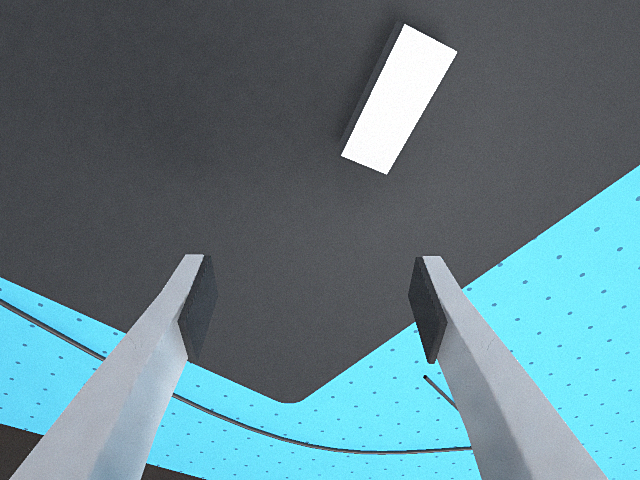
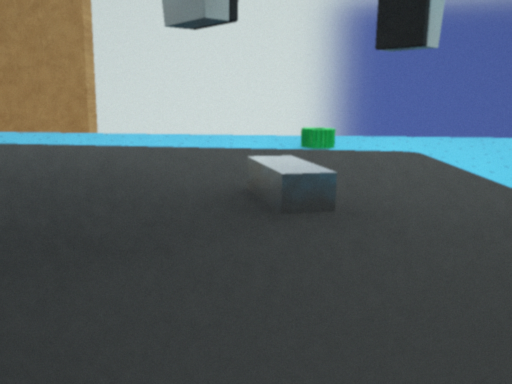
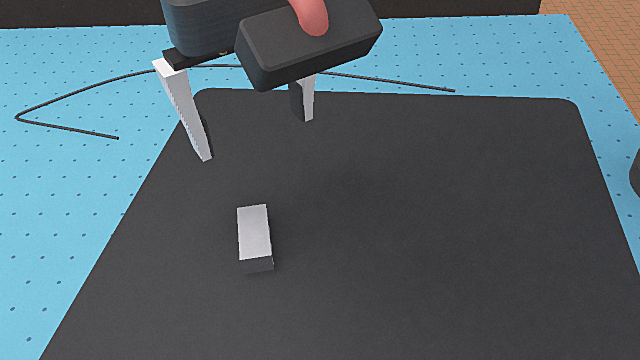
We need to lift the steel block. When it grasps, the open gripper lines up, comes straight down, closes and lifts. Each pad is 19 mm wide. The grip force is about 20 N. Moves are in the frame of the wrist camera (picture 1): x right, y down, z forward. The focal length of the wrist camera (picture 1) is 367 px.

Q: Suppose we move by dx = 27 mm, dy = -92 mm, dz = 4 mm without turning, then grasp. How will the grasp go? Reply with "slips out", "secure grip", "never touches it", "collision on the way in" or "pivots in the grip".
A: secure grip
